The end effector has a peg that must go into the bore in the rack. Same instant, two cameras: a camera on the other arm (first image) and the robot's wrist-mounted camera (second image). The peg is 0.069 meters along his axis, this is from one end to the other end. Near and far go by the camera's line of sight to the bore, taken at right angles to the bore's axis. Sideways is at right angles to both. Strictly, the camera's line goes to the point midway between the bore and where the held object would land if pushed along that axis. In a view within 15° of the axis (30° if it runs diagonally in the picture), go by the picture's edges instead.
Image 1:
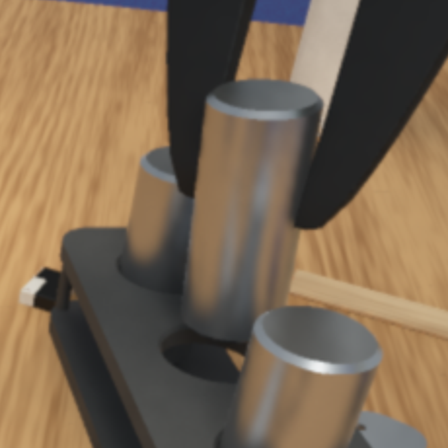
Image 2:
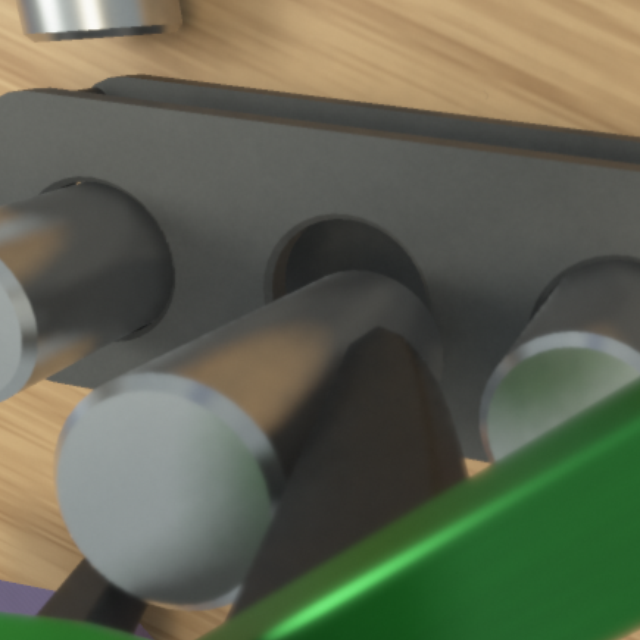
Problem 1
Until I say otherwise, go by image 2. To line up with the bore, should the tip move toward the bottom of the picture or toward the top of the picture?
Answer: Up
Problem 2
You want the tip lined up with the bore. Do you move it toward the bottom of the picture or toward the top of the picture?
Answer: Up
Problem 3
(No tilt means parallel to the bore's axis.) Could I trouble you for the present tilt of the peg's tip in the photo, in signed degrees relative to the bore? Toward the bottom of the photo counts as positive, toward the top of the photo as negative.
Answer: +5°
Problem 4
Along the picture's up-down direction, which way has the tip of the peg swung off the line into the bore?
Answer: Downward
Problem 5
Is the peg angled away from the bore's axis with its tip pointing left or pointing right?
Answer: Left
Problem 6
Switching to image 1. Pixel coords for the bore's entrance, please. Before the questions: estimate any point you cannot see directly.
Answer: [213, 352]
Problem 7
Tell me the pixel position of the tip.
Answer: [231, 320]
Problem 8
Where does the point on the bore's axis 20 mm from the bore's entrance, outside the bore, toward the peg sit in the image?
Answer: [229, 293]
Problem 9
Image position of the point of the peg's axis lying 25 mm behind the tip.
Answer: [242, 245]
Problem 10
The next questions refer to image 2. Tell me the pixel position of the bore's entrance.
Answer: [346, 301]
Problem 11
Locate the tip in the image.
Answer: [365, 350]
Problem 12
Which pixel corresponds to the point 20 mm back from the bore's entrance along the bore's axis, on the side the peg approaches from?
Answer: [298, 336]
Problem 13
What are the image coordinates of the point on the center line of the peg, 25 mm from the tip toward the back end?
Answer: [310, 390]
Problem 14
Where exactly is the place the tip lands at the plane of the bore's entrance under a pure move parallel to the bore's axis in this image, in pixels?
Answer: [379, 338]
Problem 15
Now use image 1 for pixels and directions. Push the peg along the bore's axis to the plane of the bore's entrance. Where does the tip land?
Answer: [226, 339]
